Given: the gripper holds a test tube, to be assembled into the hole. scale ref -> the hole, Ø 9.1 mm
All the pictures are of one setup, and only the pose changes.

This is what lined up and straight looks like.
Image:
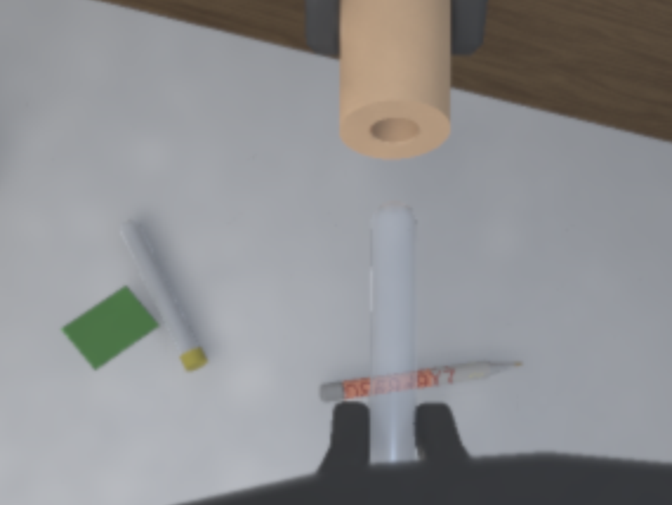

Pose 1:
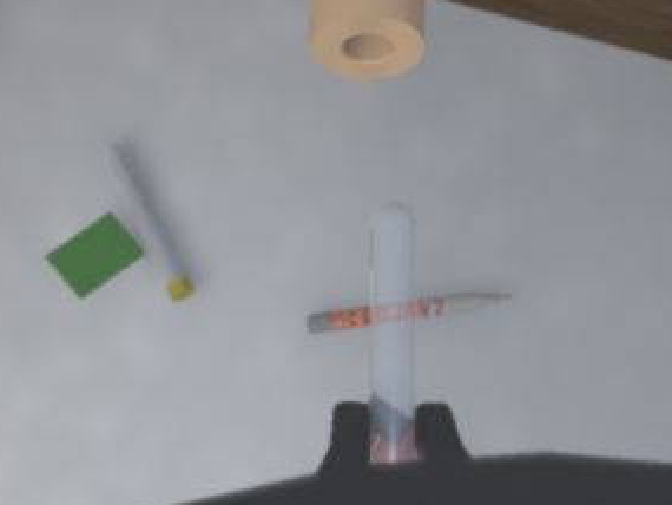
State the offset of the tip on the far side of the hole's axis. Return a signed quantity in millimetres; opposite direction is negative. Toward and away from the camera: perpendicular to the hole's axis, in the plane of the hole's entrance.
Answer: 2
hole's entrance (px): (367, 49)

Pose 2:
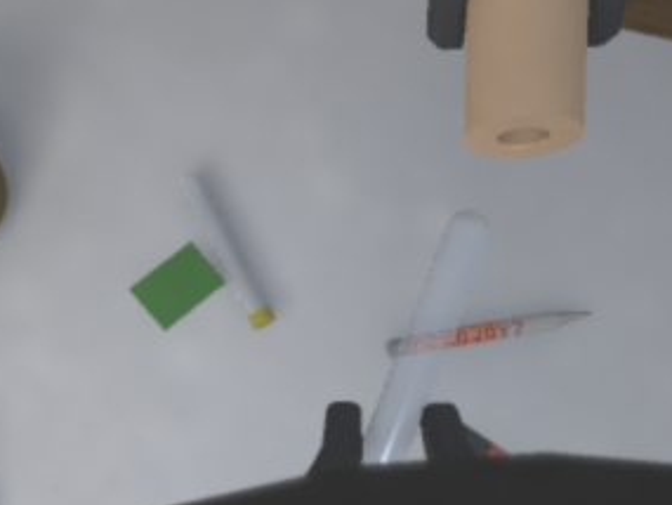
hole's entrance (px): (523, 138)

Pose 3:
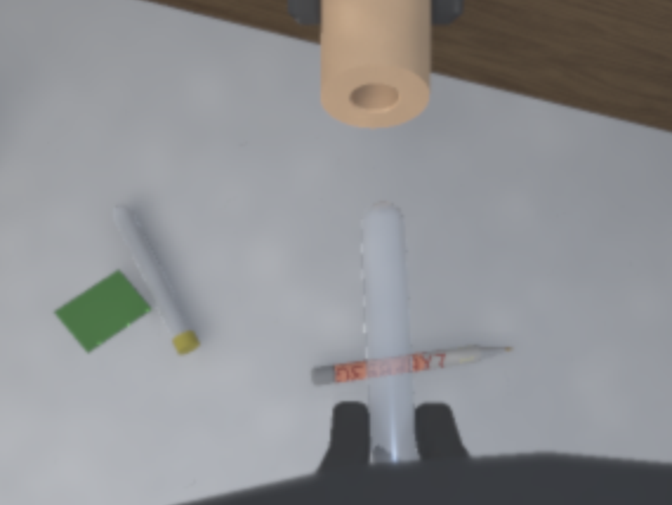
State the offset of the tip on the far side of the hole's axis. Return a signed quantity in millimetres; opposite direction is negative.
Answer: -1
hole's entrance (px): (374, 98)

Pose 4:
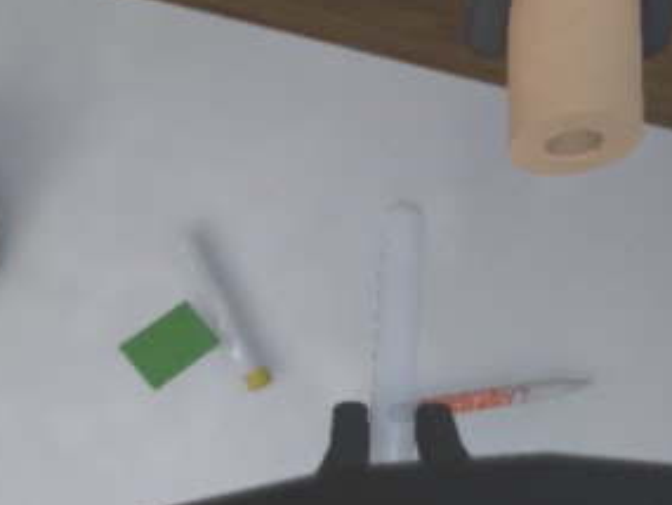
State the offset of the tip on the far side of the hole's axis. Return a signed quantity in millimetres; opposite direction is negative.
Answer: 9
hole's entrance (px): (573, 145)

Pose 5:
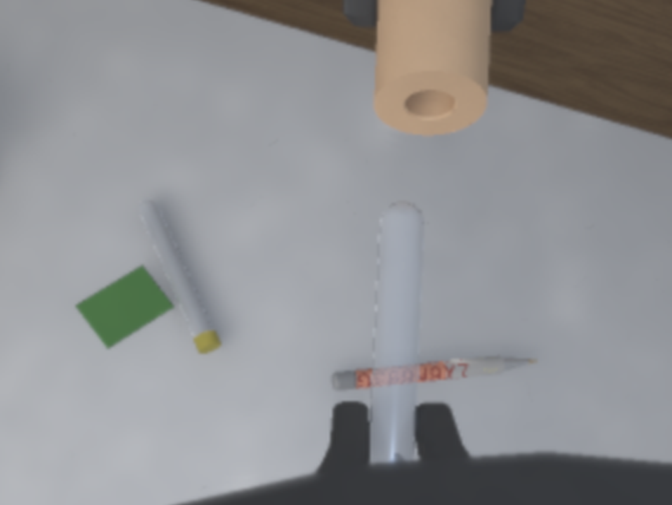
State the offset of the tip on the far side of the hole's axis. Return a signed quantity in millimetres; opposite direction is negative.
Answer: 2
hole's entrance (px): (429, 105)

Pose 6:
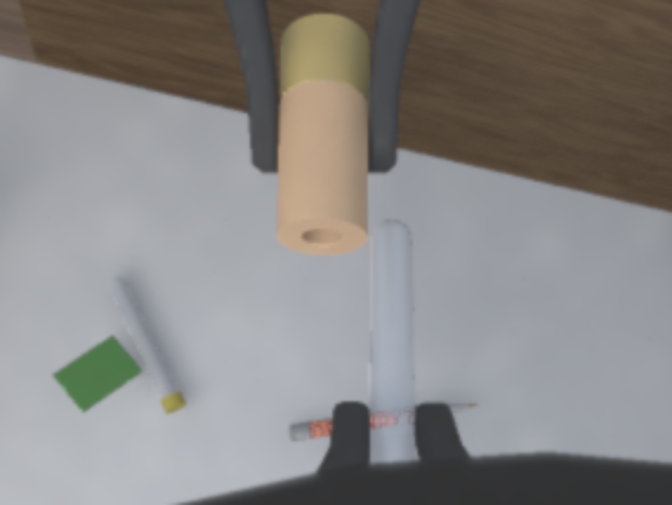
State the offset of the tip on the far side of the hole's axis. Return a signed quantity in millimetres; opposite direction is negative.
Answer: -19
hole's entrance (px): (322, 237)

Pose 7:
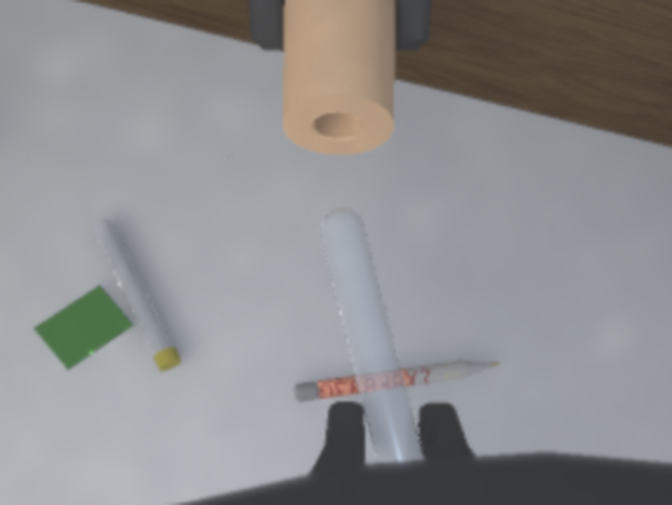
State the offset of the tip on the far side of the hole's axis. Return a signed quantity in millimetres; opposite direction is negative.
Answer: 2
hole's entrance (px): (338, 127)
